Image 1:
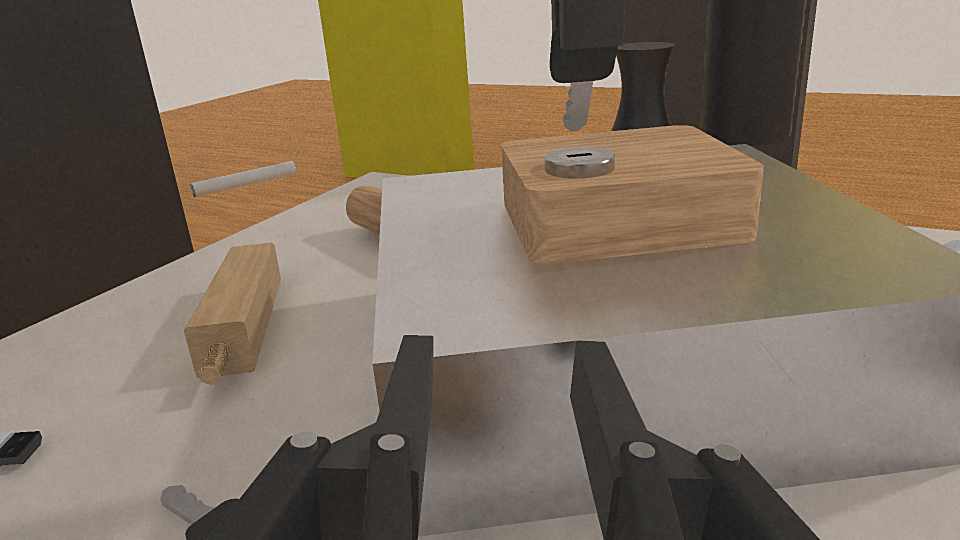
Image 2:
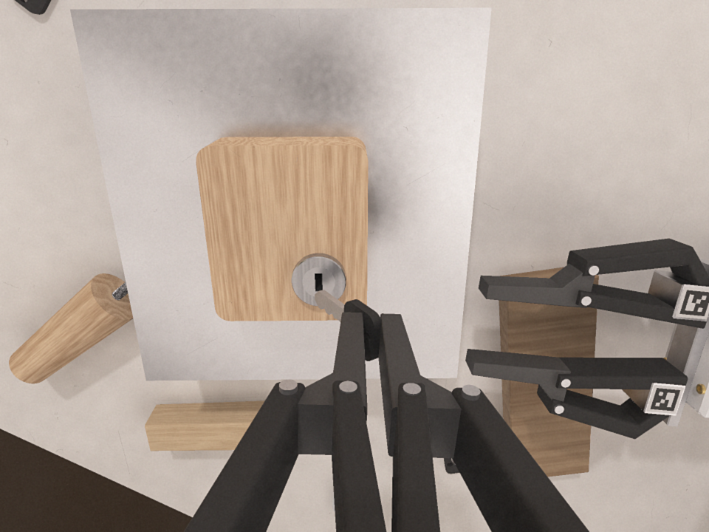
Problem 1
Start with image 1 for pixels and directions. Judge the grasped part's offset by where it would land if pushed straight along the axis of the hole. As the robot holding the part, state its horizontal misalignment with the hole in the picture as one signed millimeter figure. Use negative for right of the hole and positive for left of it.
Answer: +1.8 mm
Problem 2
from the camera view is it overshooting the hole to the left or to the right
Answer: to the left
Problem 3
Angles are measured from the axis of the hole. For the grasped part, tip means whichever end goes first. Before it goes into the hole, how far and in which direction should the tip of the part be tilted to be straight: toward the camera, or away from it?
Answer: 34° toward the camera
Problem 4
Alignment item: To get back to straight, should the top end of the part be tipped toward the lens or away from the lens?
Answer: The top end should be tipped 34° away from the lens.
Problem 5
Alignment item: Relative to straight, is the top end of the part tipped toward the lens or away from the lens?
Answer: The top end is tipped 34° toward the lens.
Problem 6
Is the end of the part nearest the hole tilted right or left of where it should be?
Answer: left
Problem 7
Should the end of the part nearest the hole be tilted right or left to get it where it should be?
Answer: right
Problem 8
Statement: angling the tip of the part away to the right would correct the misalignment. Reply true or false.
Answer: true
